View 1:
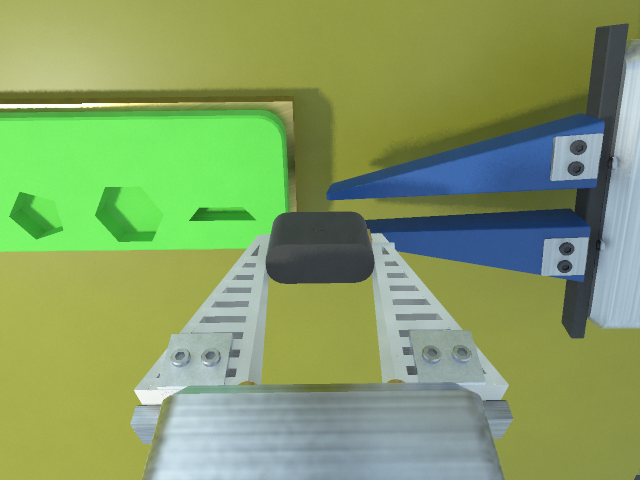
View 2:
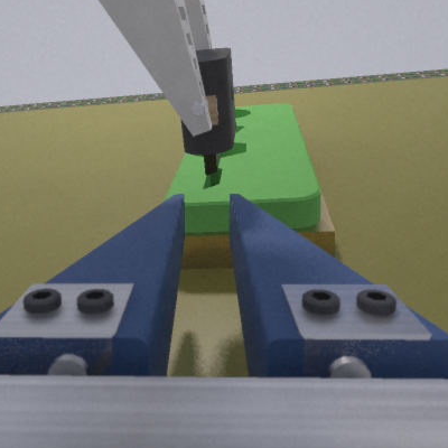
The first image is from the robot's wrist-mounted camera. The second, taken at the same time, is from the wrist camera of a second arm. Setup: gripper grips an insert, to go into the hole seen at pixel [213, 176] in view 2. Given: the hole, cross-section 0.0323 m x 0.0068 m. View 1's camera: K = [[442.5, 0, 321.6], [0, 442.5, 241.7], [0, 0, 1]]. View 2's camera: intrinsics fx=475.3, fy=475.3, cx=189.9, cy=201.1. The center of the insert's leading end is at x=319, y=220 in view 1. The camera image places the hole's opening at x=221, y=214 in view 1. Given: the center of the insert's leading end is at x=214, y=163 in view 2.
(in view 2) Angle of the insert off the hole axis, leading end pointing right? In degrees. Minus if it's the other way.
0
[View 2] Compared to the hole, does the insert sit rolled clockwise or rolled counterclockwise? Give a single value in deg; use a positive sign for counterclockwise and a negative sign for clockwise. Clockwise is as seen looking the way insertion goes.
0
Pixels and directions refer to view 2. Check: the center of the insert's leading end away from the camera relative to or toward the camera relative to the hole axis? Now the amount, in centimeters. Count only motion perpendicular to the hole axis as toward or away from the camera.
toward, 4.6 cm
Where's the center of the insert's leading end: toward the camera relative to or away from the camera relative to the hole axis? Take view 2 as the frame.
toward
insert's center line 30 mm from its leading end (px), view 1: x=319, y=254
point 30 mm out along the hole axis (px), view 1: x=207, y=243
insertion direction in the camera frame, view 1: [-0.01, -0.46, 0.89]
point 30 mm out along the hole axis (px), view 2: x=207, y=111
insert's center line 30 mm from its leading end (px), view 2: x=206, y=76
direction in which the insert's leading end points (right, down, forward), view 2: [0.11, 0.92, 0.38]
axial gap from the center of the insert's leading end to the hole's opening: 2.1 cm
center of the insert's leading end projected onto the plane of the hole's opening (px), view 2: x=219, y=217
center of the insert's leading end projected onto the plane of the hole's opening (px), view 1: x=319, y=201
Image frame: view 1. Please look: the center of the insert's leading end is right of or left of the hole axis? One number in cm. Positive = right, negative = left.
4.2
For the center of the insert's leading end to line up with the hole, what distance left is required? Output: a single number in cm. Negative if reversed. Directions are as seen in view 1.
4.2
